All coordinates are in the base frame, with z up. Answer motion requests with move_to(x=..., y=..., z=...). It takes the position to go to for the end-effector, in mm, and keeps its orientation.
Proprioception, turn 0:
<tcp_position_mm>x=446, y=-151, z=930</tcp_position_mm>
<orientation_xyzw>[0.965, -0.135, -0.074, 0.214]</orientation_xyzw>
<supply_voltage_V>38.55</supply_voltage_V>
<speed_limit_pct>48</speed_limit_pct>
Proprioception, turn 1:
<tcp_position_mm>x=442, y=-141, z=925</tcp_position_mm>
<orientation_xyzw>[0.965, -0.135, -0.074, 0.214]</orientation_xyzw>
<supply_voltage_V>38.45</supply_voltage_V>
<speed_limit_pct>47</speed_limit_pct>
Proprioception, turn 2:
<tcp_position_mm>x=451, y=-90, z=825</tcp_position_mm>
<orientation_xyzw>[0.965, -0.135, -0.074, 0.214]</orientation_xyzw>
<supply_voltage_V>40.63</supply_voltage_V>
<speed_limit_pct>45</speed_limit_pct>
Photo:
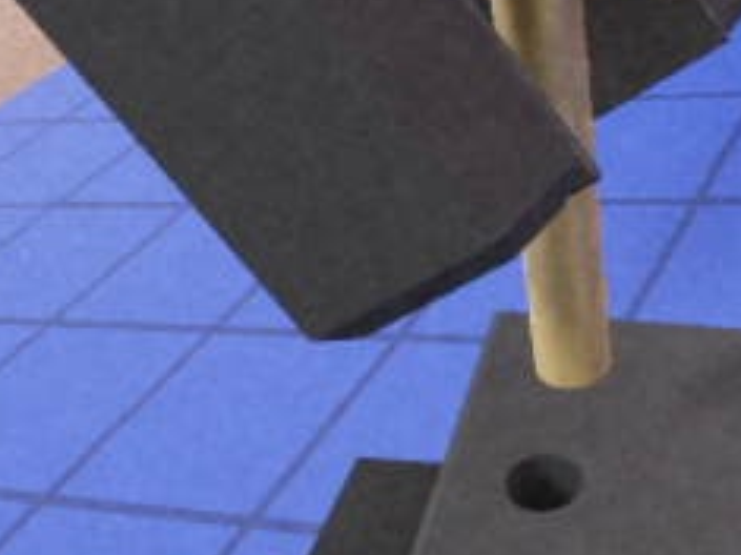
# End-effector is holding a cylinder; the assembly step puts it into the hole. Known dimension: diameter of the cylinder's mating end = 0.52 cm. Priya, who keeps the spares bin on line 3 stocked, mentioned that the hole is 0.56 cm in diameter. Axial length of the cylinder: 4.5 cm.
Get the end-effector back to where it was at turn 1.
move_to(x=442, y=-141, z=925)
